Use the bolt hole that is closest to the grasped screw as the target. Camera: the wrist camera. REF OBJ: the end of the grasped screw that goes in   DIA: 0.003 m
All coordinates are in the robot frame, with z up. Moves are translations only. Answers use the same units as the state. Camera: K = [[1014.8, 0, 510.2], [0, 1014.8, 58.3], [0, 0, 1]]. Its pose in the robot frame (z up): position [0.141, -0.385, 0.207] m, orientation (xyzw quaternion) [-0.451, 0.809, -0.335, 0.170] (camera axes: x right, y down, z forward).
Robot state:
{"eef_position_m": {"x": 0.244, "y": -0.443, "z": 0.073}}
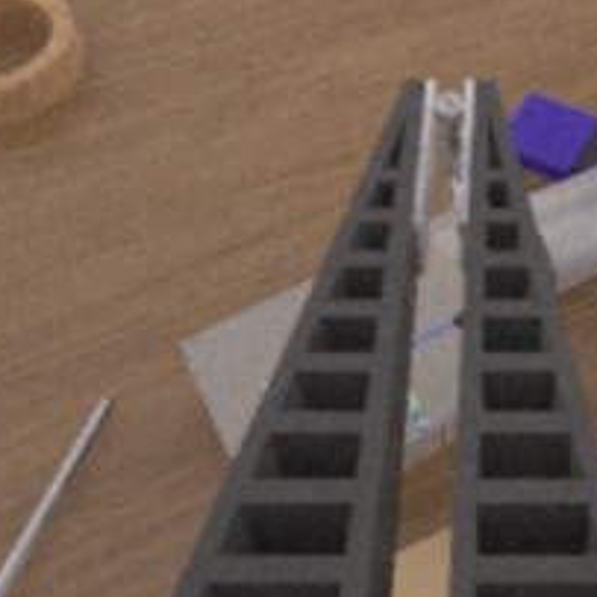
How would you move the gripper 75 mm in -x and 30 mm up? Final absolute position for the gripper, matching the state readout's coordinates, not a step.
{"x": 0.169, "y": -0.443, "z": 0.103}
